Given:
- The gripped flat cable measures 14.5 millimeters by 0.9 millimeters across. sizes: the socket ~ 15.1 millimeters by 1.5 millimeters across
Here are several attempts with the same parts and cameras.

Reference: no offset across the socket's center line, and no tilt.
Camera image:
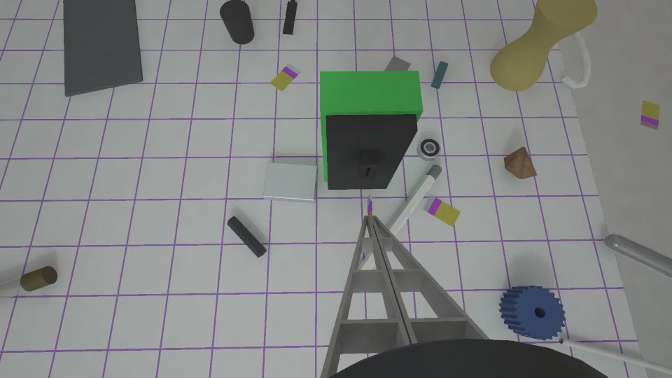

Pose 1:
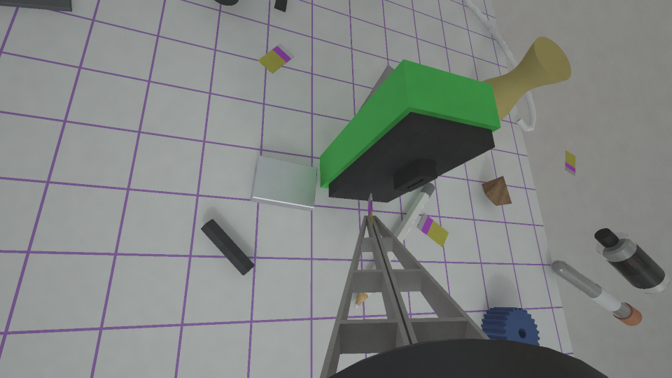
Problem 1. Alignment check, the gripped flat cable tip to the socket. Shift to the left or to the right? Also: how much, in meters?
Right, 0.025 m
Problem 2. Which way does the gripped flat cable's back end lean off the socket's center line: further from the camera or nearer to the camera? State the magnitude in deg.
Nearer, 2°
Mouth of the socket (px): (414, 184)
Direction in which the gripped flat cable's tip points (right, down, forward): [0.01, -0.94, 0.35]

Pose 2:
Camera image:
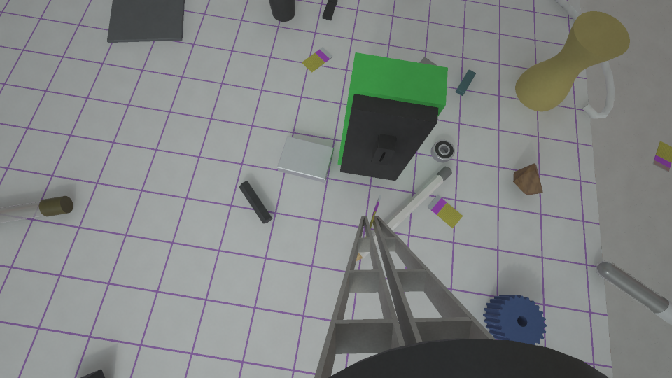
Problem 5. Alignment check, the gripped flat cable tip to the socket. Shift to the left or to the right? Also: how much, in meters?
Left, 0.001 m
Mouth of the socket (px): (382, 157)
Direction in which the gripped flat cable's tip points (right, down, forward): [0.33, -0.90, 0.28]

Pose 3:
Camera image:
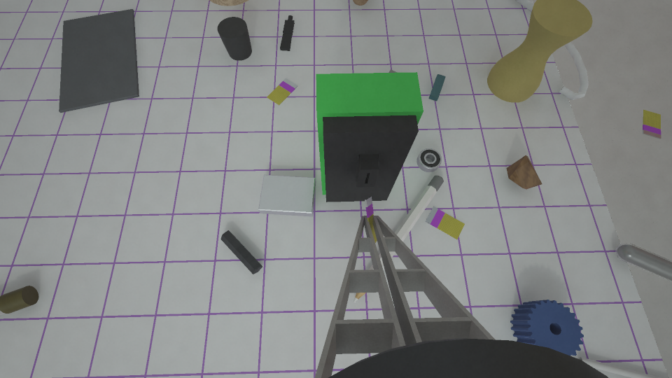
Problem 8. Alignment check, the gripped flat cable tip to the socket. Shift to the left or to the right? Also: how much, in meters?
0.000 m
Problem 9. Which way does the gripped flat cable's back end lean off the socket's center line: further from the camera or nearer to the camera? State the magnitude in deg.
Further, 27°
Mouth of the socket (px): (367, 178)
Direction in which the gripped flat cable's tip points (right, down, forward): [-0.14, -0.99, -0.07]

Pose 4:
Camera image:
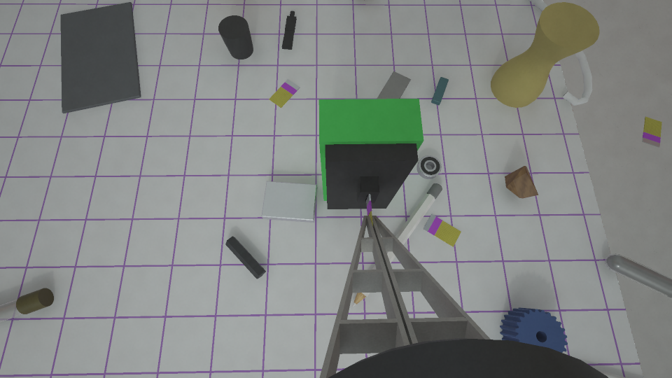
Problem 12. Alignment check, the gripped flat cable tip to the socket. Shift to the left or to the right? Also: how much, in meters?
0.000 m
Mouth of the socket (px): (367, 198)
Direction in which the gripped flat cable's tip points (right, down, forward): [-0.06, -0.95, 0.30]
